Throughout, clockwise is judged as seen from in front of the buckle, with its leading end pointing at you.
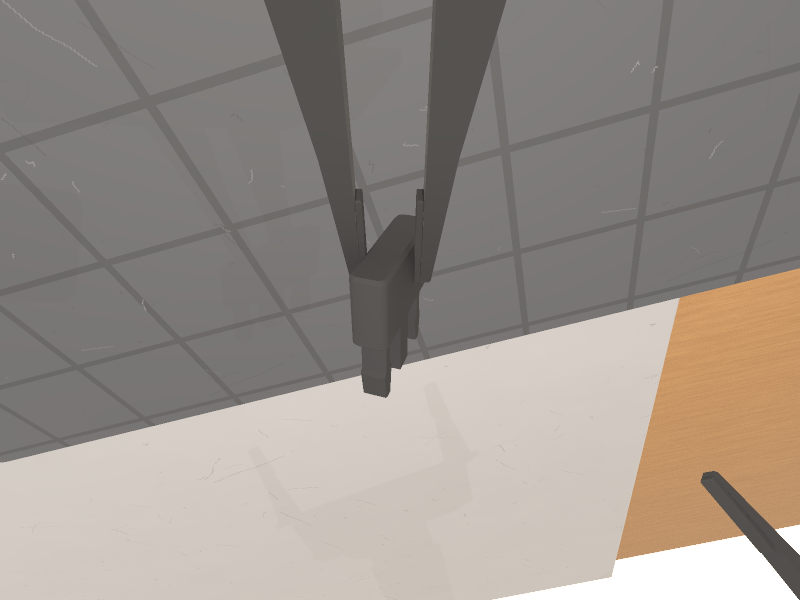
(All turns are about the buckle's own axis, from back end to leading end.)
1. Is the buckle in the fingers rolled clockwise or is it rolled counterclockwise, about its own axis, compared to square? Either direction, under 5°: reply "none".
counterclockwise
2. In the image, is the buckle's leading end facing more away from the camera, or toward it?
away
